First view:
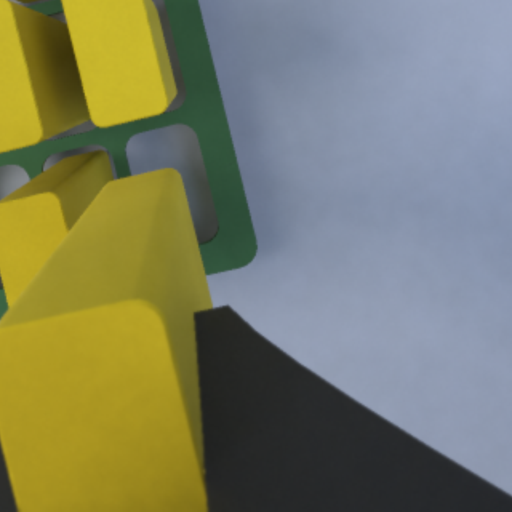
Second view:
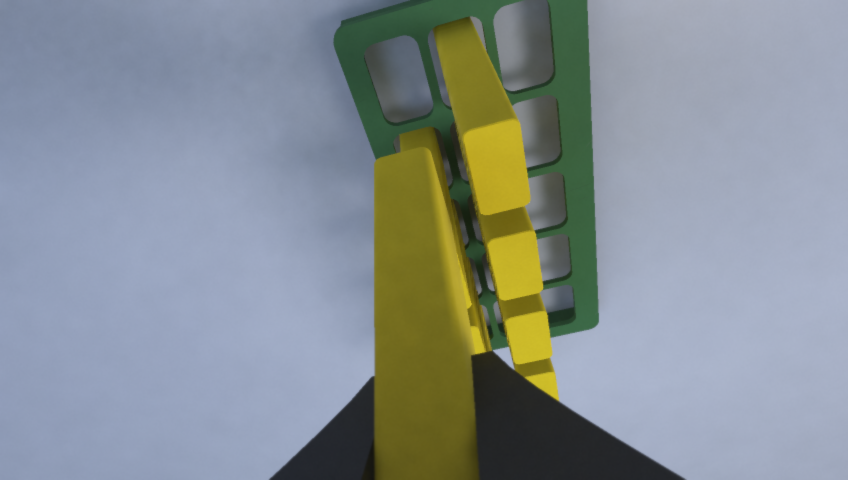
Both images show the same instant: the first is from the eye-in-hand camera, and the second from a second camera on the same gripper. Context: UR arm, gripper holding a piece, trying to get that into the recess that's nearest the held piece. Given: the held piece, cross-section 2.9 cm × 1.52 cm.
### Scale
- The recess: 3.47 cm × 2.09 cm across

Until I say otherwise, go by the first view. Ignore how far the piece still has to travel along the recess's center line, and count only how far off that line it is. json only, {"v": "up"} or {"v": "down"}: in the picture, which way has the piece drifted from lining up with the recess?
{"v": "down"}
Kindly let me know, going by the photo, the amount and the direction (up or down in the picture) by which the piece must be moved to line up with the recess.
Up, 0.6 mm
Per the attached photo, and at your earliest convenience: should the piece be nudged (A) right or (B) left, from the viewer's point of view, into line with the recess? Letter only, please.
A
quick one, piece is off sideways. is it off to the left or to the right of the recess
to the left
